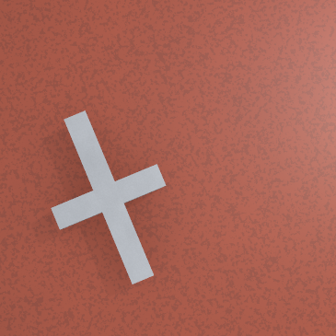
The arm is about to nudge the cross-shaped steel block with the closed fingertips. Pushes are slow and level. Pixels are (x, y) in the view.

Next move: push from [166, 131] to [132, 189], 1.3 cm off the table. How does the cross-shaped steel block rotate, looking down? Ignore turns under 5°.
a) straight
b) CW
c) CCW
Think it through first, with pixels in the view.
In the view, it goes mostly down.
The center of mass is at [108, 197].
The push's line passes right of the center of mass.
Pushing down, right of the center of mass, turns it clockwise.
Answer: b
